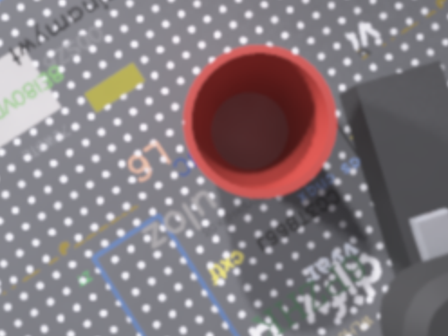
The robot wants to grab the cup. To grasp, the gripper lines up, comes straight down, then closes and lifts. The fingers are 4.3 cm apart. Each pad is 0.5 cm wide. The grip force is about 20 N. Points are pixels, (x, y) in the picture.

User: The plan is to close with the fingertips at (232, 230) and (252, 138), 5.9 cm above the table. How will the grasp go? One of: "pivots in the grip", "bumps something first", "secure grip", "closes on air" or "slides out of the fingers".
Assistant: secure grip
